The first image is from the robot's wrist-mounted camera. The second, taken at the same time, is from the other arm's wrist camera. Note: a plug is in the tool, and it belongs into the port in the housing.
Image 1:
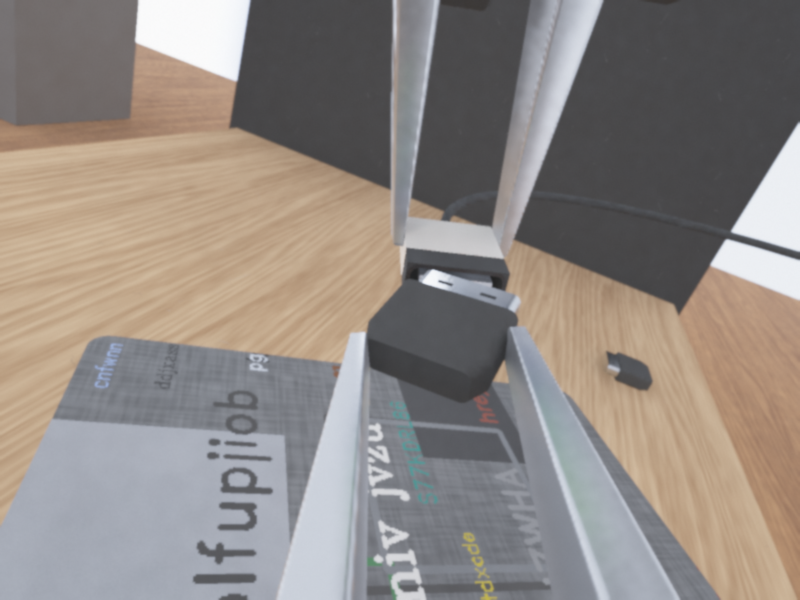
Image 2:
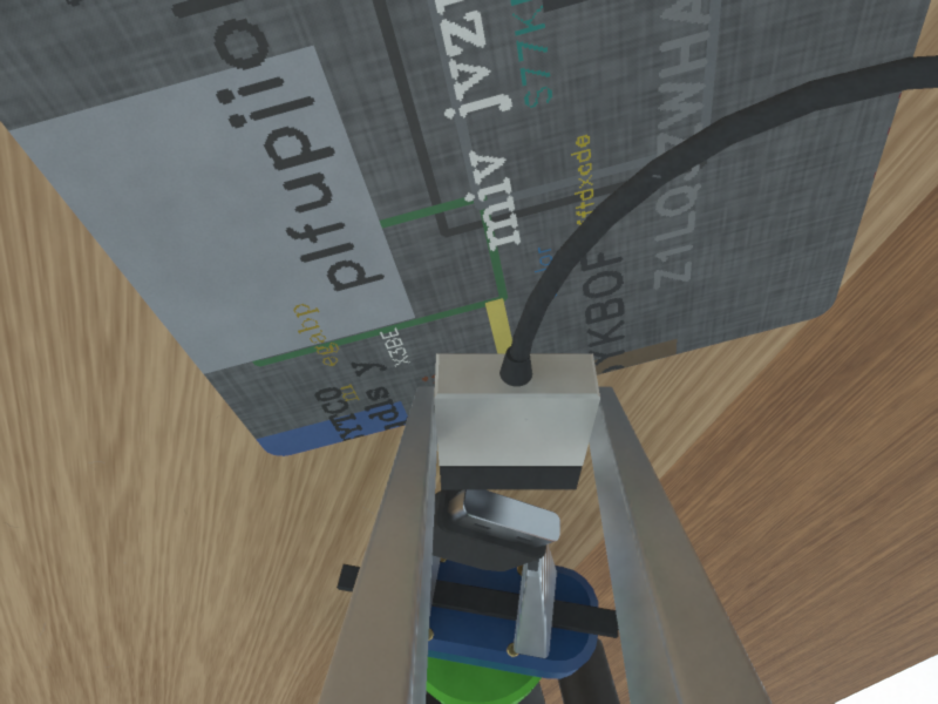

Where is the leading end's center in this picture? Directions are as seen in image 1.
(471, 292)

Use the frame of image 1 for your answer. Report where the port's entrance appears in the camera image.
(455, 283)

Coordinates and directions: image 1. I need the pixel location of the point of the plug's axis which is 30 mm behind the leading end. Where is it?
(424, 357)

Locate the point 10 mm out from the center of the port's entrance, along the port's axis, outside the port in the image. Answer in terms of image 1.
(459, 300)

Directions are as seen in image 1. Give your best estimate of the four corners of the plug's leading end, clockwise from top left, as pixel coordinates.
(426, 267), (521, 295), (517, 318), (425, 289)

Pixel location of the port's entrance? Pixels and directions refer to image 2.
(507, 468)

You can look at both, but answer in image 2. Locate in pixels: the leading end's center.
(513, 513)

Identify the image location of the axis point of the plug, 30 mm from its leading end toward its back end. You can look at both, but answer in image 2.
(459, 539)

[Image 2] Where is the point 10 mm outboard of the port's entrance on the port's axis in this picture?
(506, 489)

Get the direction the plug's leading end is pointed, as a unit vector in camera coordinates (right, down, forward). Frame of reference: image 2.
[0.47, -0.44, -0.77]

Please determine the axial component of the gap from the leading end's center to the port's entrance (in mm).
13.4 mm

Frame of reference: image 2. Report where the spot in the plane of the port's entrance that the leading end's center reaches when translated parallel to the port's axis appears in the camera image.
(516, 487)

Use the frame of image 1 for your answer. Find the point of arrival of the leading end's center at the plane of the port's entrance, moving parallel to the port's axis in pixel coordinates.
(465, 270)

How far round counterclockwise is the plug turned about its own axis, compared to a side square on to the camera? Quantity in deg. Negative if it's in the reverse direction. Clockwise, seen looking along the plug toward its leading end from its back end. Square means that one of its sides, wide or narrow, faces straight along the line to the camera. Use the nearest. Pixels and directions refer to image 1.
23

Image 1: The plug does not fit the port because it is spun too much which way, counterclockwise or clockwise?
counterclockwise

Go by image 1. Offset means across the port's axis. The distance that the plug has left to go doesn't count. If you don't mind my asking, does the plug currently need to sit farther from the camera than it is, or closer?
farther

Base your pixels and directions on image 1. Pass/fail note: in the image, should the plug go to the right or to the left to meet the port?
To the left

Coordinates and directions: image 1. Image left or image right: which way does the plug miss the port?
Image right

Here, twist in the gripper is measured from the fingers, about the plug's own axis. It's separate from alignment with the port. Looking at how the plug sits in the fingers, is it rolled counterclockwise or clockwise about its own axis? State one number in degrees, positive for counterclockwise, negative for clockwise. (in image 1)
-3
